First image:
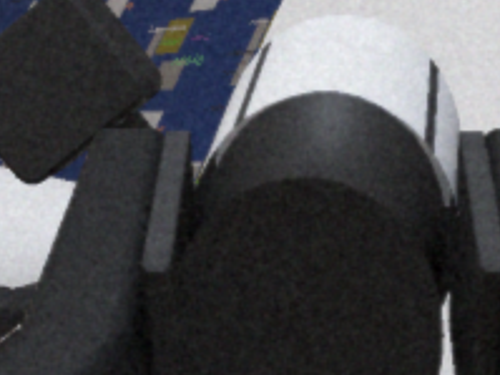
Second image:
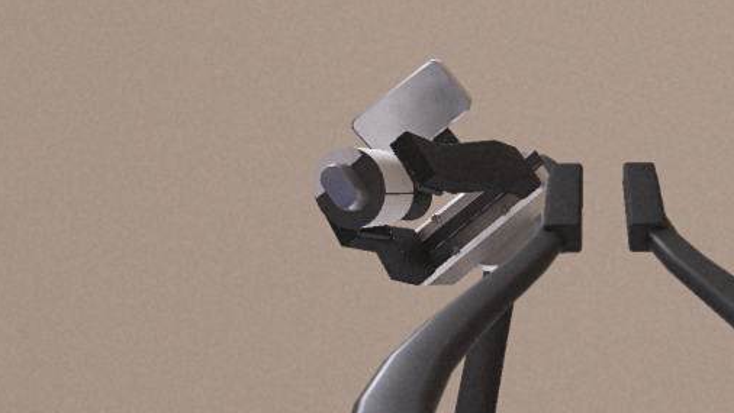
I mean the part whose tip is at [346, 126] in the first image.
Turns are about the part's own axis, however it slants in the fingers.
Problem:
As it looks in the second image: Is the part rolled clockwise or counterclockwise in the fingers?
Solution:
counterclockwise
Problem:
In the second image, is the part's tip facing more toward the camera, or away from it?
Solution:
toward
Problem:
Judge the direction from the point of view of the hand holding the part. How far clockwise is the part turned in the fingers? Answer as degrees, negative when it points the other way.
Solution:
+5
